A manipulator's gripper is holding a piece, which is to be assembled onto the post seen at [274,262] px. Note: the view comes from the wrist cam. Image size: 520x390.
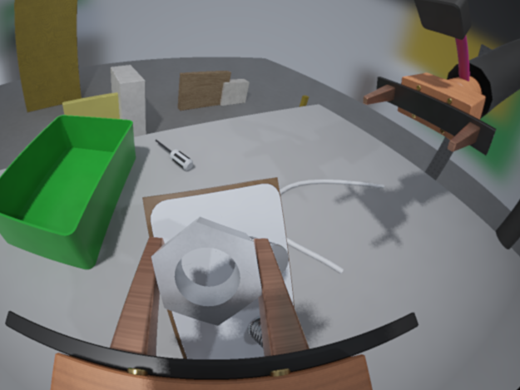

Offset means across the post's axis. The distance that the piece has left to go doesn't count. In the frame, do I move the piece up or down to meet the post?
down

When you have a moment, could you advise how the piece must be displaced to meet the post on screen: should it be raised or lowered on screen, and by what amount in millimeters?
Lowered, 9.2 mm

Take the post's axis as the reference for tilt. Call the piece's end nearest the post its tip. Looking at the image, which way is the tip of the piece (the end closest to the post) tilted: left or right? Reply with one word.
right

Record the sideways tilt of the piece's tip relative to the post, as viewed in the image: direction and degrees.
Right, 17.8°

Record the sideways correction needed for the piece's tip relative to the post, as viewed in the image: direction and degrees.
Left, 17.8°

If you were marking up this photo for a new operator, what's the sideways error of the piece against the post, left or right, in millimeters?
Left, 39.1 mm

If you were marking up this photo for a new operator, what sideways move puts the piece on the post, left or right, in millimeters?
Right, 39.1 mm
